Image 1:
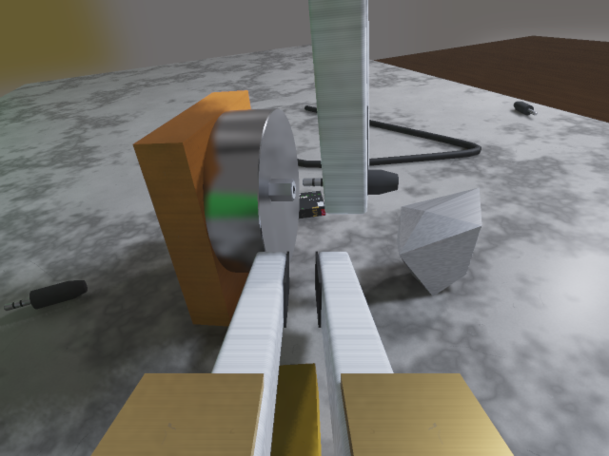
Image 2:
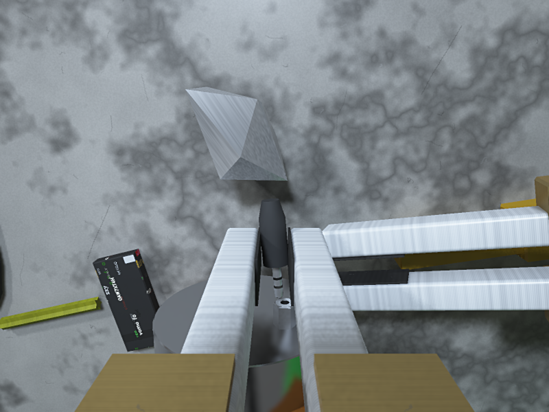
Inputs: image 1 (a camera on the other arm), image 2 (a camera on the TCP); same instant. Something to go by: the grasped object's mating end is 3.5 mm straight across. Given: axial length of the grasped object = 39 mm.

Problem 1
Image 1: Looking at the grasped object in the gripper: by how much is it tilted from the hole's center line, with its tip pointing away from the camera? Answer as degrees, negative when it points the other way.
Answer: -6
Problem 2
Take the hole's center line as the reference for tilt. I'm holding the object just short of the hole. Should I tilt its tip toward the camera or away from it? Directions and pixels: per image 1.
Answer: Away from the camera.
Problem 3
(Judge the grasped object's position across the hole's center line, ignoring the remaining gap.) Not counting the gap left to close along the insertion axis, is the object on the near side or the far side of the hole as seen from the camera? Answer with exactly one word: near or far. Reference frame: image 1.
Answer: far
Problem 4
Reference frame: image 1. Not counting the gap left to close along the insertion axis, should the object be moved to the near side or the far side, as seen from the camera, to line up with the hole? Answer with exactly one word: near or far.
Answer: near
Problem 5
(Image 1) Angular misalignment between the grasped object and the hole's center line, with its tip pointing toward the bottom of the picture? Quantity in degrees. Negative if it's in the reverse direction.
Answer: 0
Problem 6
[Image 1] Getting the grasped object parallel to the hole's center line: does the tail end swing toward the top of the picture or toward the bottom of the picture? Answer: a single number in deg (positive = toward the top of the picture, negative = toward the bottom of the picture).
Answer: 0
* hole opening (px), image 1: [293, 189]
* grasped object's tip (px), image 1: [302, 182]
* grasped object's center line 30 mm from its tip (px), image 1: [374, 182]
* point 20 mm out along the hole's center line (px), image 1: [340, 189]
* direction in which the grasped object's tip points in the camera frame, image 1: [-1.00, -0.01, 0.09]
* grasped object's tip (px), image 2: [279, 296]
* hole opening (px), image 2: [284, 302]
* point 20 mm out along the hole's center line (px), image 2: [285, 256]
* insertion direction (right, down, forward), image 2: [0.00, 0.97, 0.24]
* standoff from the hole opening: 3.7 mm
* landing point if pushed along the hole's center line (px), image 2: [279, 305]
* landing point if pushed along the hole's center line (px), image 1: [294, 182]
